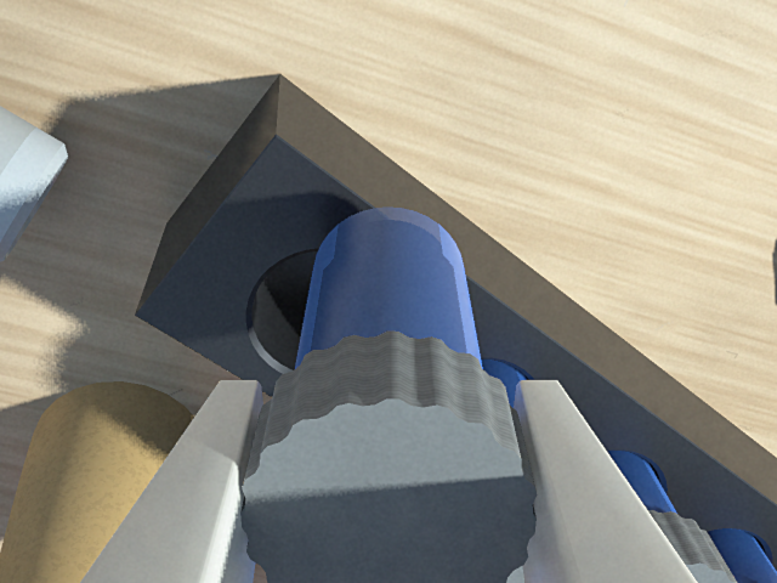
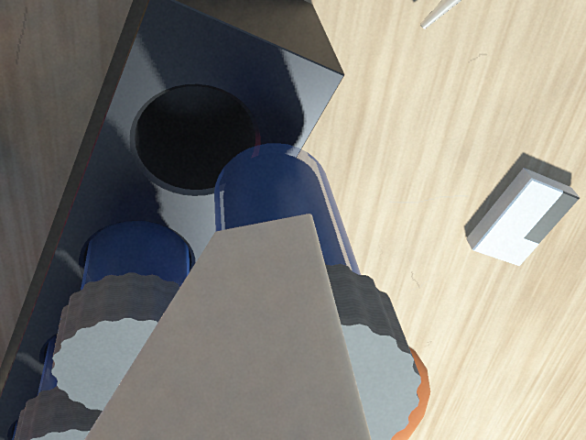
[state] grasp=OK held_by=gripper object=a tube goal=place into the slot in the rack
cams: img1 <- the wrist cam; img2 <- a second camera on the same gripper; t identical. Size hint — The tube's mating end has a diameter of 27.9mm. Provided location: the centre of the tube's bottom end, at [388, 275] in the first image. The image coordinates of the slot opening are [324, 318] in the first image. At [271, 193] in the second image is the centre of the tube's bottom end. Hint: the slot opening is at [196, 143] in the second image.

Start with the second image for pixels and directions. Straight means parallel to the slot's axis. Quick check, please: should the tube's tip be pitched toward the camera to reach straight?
Yes

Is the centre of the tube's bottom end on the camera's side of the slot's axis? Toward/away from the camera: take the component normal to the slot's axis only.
No

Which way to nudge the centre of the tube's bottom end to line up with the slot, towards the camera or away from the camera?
Towards

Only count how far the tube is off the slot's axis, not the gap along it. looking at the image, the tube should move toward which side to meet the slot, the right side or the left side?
the left side

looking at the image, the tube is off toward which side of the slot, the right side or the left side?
the right side
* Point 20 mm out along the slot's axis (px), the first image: [327, 371]
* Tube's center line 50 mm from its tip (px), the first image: [388, 441]
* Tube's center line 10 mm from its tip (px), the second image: [276, 215]
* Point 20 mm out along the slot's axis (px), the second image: [197, 190]
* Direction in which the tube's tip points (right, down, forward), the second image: [-0.12, -0.54, 0.83]
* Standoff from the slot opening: 11.4 mm
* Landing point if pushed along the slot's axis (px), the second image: [266, 167]
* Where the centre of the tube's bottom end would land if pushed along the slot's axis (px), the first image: [383, 249]
